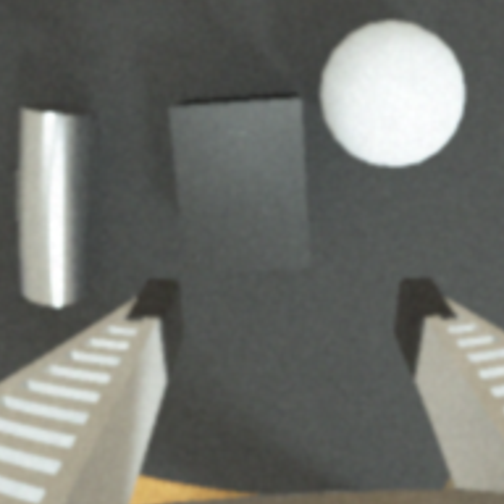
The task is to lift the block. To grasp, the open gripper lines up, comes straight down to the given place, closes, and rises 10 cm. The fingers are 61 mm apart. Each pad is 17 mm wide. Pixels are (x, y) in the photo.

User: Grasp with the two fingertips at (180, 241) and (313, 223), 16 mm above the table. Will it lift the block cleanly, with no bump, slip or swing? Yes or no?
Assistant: Yes
